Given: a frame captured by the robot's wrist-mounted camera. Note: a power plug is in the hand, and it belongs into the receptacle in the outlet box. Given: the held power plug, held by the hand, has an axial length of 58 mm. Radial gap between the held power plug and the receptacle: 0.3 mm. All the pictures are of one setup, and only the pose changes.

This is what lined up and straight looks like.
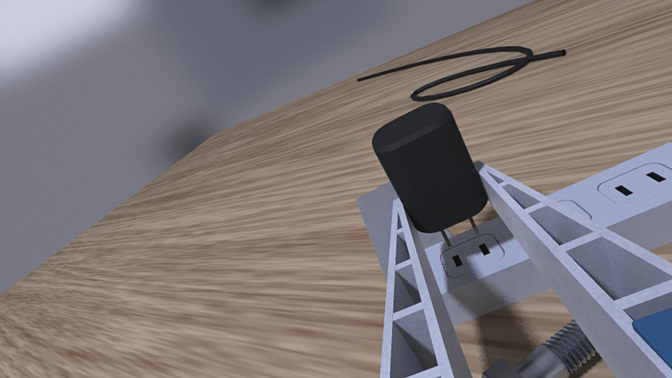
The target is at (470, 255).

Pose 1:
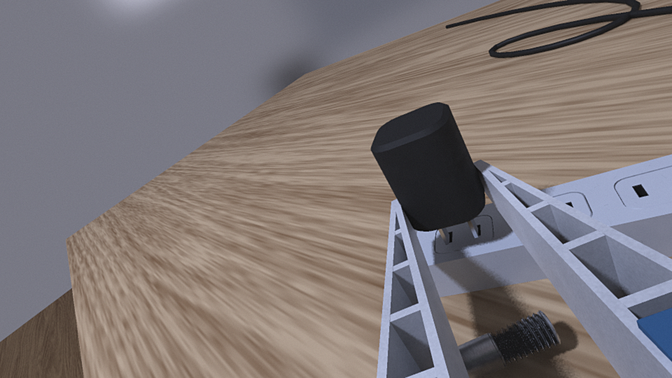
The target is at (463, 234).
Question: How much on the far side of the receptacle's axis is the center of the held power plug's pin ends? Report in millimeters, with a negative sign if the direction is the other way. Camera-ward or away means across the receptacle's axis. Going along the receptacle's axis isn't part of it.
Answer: -4.2
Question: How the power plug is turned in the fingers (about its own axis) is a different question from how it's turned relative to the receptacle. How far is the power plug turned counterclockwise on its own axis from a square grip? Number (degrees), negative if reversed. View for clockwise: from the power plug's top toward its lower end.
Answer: -17
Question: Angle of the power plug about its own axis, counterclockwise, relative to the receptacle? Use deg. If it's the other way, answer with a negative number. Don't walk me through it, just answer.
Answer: 0
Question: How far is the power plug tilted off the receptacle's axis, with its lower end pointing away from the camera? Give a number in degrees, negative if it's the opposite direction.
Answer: 0
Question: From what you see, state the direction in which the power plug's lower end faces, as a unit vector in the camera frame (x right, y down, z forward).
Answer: [0.48, 0.79, 0.38]
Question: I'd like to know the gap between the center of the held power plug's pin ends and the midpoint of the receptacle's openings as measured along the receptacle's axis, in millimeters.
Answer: 1.7 mm

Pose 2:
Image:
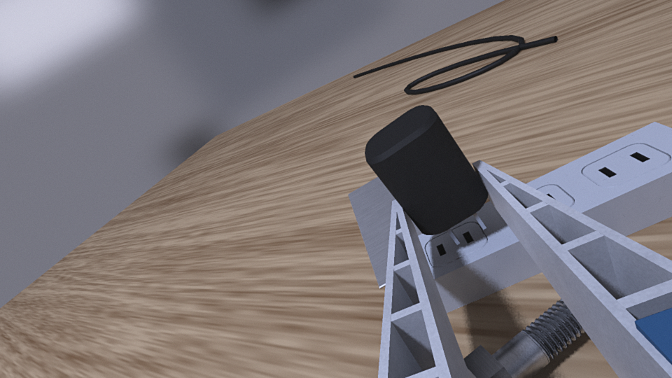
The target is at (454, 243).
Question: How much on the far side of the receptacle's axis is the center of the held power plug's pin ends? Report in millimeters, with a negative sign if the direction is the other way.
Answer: +0.2
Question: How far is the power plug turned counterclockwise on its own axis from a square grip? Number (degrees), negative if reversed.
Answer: 0
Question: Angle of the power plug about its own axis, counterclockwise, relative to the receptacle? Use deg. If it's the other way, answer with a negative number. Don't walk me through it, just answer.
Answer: 0
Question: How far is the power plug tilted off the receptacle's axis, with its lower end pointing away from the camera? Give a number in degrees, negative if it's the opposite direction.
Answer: 0
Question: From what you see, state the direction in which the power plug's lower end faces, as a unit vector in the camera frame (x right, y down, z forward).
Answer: [0.60, 0.72, 0.34]
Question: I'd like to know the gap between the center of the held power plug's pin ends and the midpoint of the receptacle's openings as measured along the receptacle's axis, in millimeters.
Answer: 1.3 mm

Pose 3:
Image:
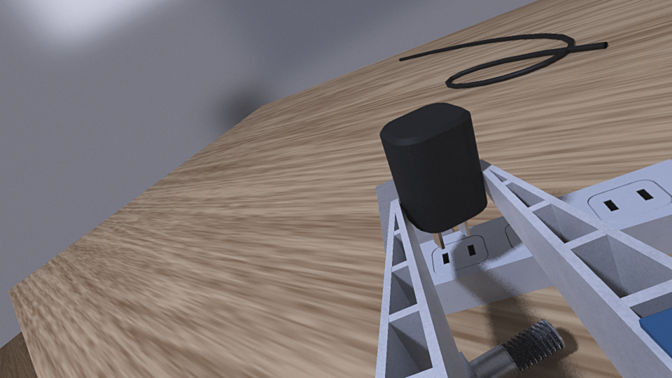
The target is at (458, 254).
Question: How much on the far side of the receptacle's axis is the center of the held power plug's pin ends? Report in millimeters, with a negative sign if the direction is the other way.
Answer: -10.6
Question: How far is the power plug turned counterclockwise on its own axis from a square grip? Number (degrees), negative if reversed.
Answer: +17
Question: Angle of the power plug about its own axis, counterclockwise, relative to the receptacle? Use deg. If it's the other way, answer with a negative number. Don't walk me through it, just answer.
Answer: +26
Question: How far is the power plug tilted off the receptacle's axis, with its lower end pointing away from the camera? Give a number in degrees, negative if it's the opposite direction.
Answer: +2
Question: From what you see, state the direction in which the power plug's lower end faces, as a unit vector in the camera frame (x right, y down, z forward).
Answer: [0.33, 0.84, 0.44]
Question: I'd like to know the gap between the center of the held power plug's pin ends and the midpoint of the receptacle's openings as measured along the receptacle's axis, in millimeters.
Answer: 16.8 mm

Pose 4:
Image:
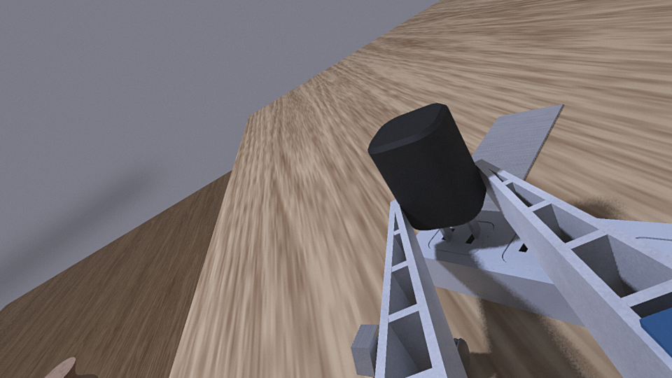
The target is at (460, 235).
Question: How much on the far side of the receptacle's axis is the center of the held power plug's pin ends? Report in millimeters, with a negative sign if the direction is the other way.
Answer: -2.1
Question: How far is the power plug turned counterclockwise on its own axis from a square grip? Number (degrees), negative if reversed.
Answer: -28
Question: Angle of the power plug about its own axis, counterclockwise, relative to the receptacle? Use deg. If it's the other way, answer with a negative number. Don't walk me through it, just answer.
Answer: +20
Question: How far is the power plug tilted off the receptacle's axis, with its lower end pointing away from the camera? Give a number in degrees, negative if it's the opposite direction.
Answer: 0
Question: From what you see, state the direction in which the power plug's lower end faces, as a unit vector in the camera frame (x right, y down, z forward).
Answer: [0.51, 0.78, 0.37]
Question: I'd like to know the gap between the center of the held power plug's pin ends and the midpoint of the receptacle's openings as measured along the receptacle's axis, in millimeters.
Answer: 0.3 mm

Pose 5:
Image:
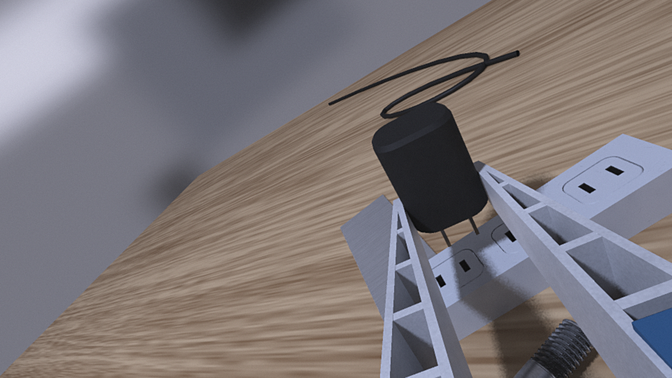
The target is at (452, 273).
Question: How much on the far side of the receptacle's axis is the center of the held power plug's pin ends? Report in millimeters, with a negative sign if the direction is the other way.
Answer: +1.3
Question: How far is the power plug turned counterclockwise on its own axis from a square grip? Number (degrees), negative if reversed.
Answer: 0
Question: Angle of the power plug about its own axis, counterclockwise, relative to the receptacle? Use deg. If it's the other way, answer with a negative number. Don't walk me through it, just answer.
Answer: -6
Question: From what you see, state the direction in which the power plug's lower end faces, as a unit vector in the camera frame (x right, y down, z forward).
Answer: [0.48, 0.79, 0.38]
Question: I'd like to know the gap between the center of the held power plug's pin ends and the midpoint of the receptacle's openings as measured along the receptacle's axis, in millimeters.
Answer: 12.4 mm

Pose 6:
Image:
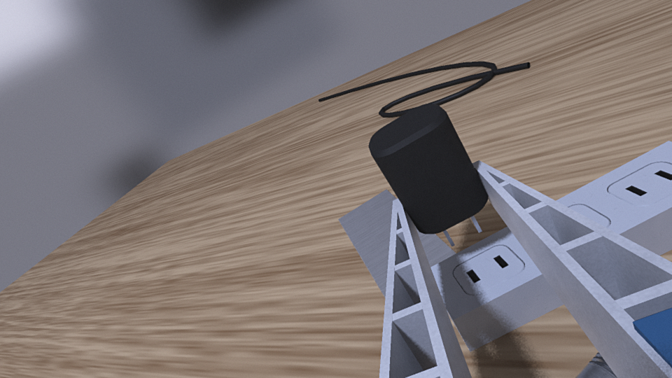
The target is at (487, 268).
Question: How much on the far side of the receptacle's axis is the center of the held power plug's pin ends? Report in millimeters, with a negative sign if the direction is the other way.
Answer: +13.0
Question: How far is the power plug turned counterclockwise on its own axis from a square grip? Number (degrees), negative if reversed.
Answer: +2
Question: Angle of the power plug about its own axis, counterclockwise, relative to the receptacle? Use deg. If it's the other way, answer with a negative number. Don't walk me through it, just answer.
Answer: -6
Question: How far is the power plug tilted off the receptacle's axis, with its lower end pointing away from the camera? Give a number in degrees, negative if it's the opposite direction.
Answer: 0
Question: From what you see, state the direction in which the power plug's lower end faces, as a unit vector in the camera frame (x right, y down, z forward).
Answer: [0.53, 0.76, 0.37]
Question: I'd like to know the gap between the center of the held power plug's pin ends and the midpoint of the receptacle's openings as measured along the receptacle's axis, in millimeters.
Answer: 10.0 mm

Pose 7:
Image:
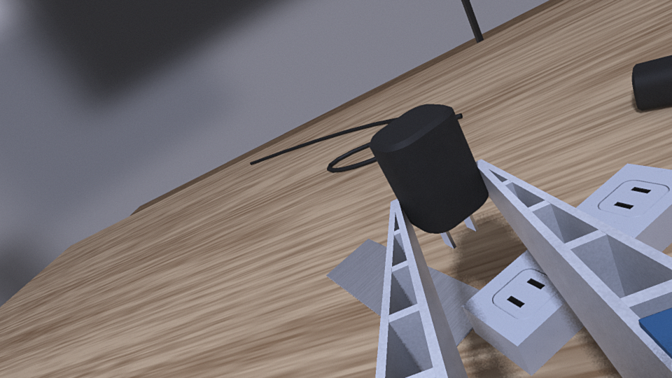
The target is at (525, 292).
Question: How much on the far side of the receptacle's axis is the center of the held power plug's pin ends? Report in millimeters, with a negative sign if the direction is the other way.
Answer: +6.7
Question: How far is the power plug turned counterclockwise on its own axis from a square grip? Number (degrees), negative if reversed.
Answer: +23
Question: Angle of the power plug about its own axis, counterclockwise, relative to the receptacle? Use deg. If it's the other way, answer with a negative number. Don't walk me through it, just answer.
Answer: -2
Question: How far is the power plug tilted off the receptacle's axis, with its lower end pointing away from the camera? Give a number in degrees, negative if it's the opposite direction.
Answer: 0
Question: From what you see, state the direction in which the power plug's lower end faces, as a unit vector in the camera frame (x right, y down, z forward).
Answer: [0.48, 0.79, 0.38]
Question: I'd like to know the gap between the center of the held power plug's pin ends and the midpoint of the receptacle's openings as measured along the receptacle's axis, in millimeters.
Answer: 35.0 mm
